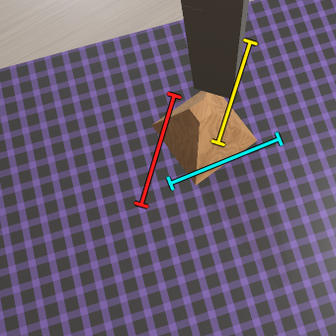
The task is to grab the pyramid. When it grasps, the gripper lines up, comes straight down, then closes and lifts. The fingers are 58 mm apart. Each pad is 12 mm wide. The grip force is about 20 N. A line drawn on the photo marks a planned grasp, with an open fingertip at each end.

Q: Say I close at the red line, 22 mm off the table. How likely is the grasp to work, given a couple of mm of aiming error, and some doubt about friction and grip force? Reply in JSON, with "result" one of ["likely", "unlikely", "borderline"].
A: {"result": "unlikely"}
